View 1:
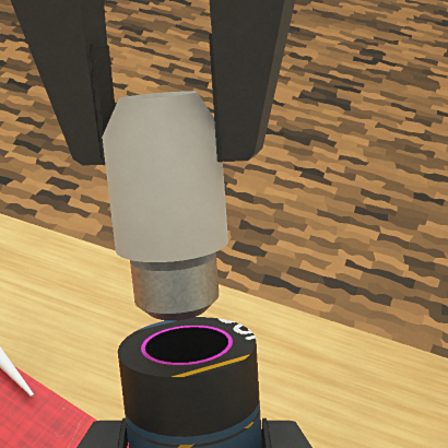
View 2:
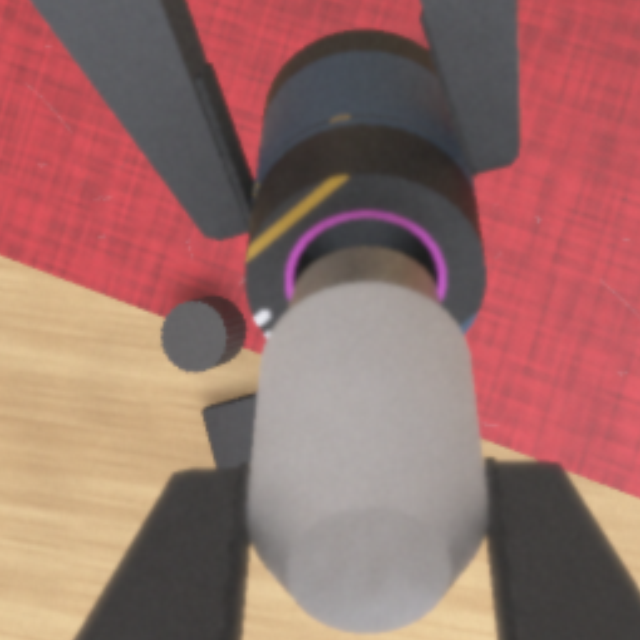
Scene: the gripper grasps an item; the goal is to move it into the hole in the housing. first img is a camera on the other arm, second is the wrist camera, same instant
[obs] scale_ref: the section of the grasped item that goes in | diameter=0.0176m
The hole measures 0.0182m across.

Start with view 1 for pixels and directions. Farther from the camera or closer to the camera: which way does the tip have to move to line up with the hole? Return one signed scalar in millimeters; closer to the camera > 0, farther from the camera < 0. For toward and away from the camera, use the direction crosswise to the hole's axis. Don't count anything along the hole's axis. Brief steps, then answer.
View 1: tip at (178, 309), hole at (186, 344)
View 2: tip at (364, 299), hole at (366, 280)
Let g be the gap along the axis, d the offset away from view 1's camera, and s the offset to the right in view 1
s ≈ -1.2 mm
In view 1 it looks 7.3 mm out along the axis: 0.91 g + 0.41 d = 7.3
In view 2 it looks 2.1 mm out along the axis: 0.55 g + 0.78 d + 0.3 s = 2.1
Solving: g = 9.7 mm, d = -3.7 mm
=> -3.7
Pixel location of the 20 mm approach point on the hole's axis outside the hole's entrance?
(179, 256)
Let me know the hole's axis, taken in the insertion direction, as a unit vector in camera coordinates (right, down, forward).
[0.08, 0.96, 0.25]
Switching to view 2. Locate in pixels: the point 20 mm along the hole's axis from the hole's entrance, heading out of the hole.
(367, 379)
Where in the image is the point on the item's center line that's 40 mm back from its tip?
(368, 542)
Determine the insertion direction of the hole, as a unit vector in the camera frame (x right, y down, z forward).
[-0.04, -0.41, 0.91]
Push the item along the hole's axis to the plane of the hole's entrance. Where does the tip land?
(364, 254)
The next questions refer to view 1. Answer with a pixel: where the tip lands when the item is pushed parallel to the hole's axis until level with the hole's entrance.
(181, 351)
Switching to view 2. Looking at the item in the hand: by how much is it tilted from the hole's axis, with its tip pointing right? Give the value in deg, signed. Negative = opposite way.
0
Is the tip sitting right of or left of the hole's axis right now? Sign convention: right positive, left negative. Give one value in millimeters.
-0.2
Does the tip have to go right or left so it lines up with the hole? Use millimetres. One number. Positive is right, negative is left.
0.2
